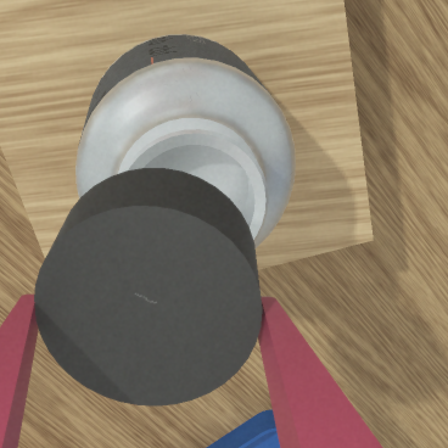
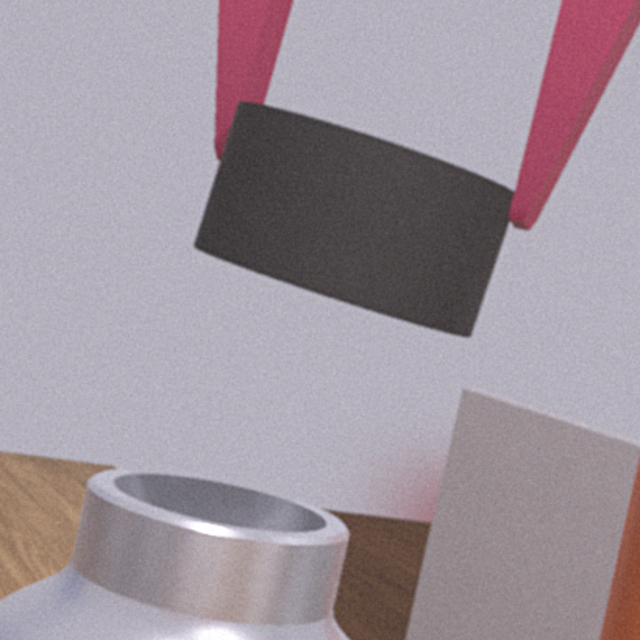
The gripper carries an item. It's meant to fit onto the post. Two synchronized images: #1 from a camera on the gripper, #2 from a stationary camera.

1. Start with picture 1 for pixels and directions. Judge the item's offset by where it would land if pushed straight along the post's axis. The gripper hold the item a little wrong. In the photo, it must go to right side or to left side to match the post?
Right side

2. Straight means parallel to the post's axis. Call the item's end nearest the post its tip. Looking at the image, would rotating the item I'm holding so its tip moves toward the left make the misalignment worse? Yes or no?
No
